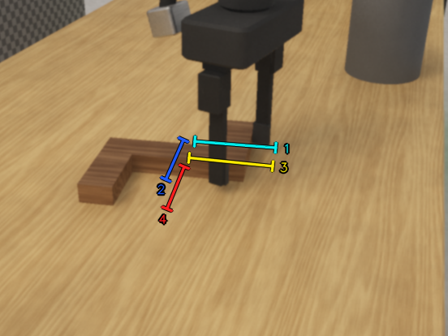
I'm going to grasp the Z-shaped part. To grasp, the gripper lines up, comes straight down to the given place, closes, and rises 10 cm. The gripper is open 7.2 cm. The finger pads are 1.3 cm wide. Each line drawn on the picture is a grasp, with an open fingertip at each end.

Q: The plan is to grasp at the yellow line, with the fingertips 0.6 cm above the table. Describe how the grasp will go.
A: A finger hits the Z-shaped part on the way in.
